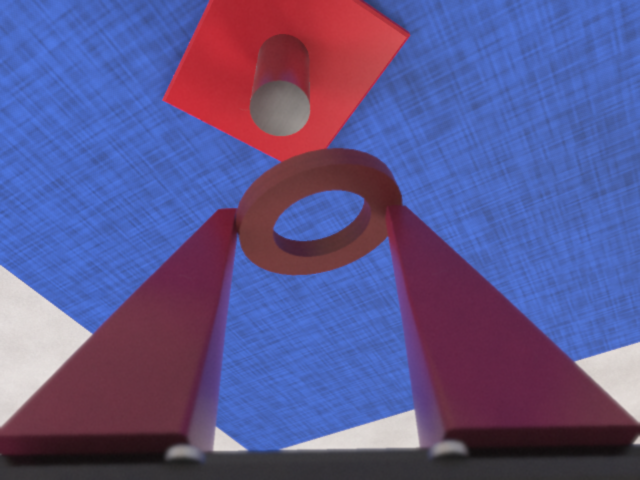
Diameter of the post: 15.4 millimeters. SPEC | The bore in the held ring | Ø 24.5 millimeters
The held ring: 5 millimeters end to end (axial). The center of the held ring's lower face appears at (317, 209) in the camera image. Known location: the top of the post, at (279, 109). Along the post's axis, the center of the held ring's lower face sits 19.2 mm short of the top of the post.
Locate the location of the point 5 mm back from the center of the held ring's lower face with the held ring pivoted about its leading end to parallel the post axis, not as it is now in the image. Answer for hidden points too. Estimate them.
(317, 222)
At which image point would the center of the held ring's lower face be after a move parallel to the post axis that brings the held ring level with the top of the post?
(315, 167)
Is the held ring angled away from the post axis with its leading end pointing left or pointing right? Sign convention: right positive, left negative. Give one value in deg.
-14
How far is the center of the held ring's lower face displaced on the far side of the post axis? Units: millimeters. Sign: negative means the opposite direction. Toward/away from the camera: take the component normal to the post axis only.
+17.1
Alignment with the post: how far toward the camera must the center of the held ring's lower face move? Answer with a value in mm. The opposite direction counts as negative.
+17.1
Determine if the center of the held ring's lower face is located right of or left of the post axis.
Right
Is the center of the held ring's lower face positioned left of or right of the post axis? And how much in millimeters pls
Right, 9.7 mm
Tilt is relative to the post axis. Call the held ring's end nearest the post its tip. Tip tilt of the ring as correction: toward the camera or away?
As correction, the tip should be tilted 11° away from the camera.
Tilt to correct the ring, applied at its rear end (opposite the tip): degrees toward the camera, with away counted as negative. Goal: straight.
11°
